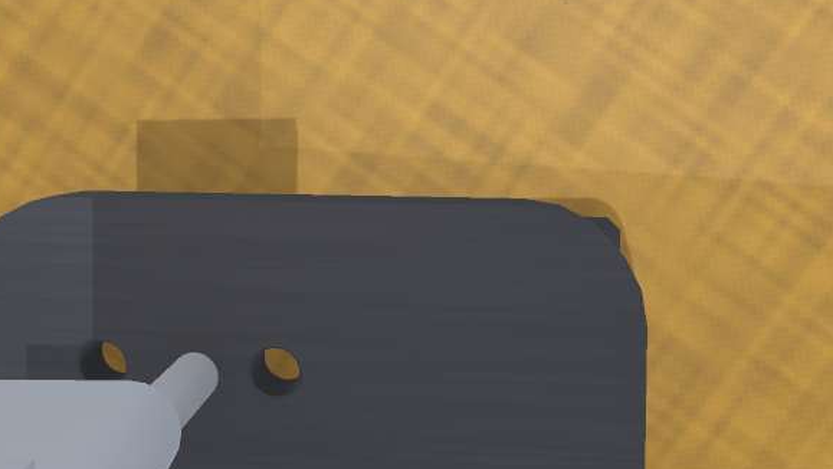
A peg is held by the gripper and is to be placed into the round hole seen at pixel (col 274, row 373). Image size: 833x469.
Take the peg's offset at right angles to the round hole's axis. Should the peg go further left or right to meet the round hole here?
right
